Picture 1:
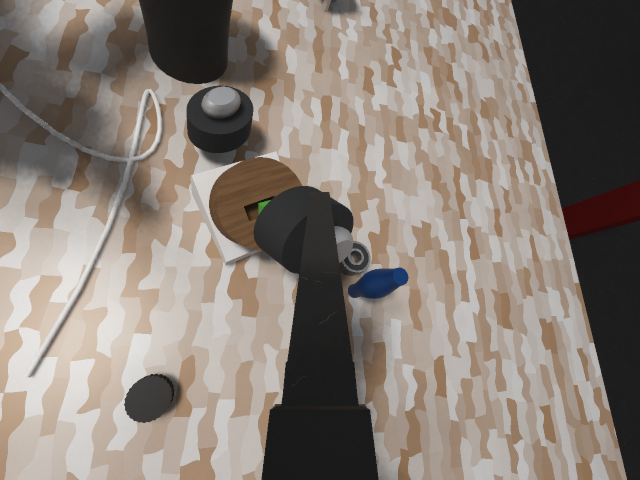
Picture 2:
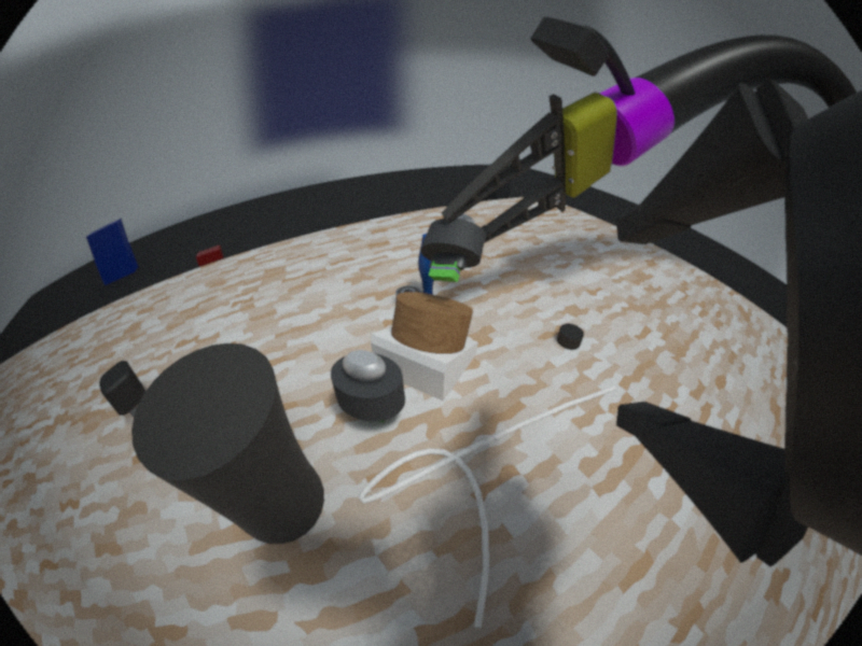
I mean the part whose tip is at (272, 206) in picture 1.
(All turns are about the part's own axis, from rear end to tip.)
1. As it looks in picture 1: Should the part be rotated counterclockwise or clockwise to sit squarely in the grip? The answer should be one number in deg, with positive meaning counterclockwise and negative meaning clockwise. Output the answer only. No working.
8
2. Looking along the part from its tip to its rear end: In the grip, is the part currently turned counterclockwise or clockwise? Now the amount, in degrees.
counterclockwise, 8 degrees
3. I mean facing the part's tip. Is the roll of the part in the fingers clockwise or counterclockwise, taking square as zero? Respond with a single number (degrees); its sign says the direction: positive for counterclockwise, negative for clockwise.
8
